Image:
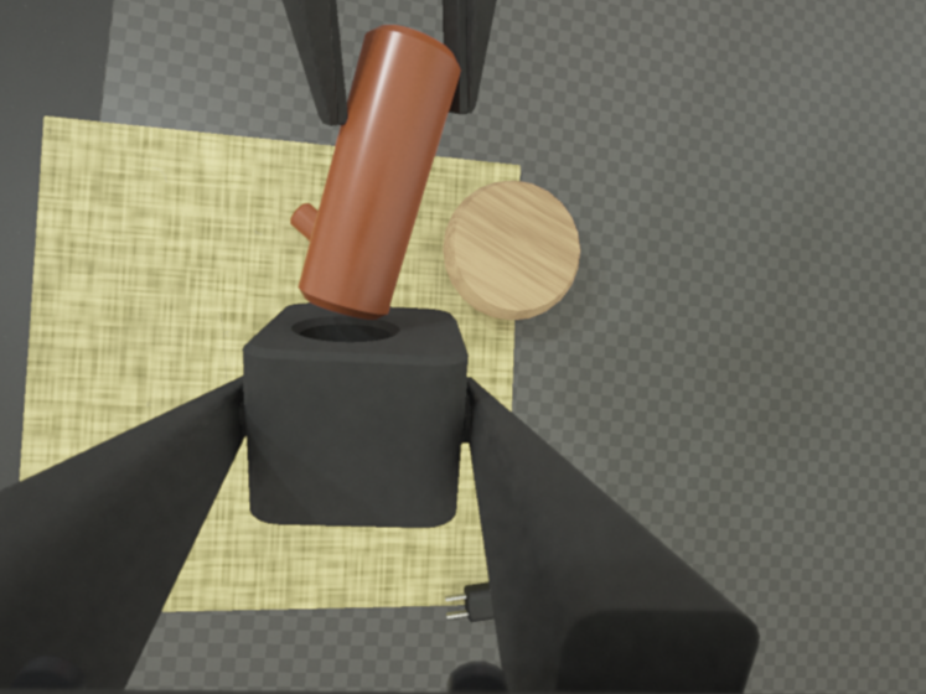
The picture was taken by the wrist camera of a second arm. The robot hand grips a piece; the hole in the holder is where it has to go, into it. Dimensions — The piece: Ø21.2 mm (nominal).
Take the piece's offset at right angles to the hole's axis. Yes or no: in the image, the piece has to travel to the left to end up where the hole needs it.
No

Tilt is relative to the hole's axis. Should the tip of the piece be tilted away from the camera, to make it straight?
Yes

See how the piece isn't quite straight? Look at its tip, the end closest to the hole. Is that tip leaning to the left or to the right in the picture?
Left

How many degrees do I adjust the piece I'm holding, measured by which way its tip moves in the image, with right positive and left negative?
15°

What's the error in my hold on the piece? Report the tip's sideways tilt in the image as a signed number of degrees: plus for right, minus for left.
-15°
